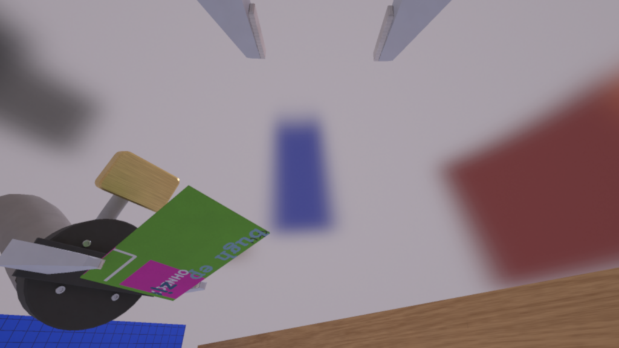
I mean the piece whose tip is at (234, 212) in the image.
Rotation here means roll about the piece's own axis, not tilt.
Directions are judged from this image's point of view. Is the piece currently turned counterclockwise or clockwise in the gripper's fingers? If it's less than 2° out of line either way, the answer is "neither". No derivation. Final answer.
Clockwise
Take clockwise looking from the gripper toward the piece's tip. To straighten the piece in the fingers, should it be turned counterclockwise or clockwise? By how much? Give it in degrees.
Clockwise, 5°
